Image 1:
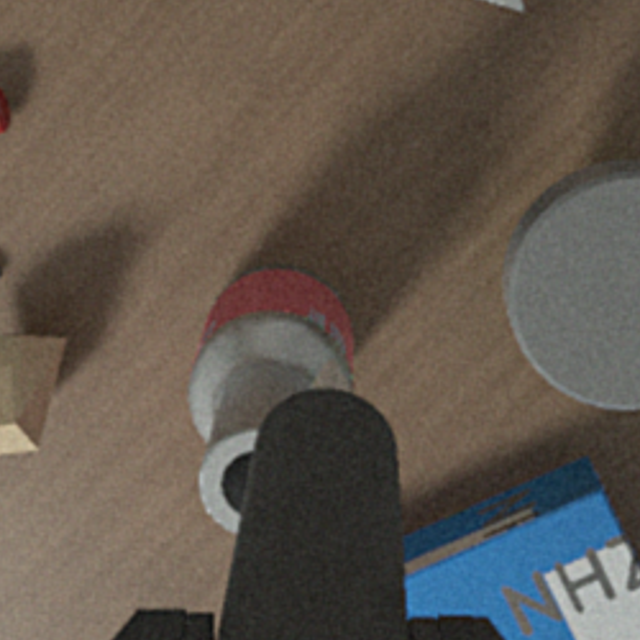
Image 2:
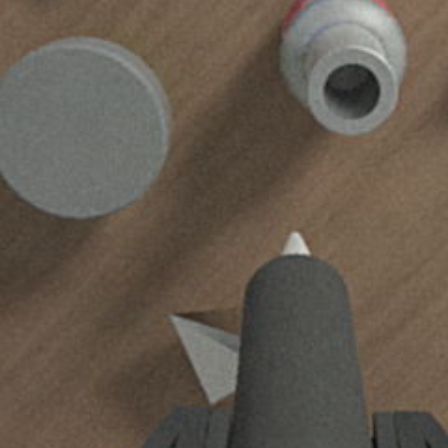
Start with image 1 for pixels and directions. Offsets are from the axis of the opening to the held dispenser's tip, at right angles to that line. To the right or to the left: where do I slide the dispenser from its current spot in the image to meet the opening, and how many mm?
To the left, 8.6 mm
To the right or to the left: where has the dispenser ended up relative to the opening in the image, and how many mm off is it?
To the right, 8.6 mm
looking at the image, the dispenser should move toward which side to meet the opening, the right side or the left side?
the left side
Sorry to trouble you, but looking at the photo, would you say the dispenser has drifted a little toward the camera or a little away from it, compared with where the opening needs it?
toward
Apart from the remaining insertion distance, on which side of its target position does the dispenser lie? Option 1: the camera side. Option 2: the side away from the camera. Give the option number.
1
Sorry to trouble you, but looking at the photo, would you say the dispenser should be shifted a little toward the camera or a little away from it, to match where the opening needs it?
away
